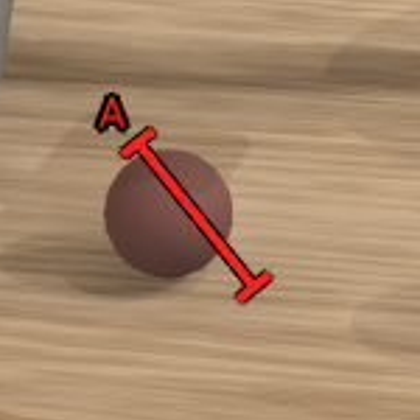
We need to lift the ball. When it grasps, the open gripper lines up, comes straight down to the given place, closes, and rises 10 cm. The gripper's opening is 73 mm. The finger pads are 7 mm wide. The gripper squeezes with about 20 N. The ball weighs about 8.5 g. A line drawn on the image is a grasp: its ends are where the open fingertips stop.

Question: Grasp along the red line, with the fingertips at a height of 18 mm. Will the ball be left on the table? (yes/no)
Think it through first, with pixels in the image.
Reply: Open fingertips: (138, 142) and (253, 286)
Way in: clear.
The fingers overlap it by 12 mm from their tips.
Width at the pads: 29 mm
Once gripped, the pads press on it about 10° from head-on.
Weight: about 8.5 g
Center of mass: (168, 213), 4 mm horizontally from the middle of where it's gripped
The pads can hold that.
Answer: no
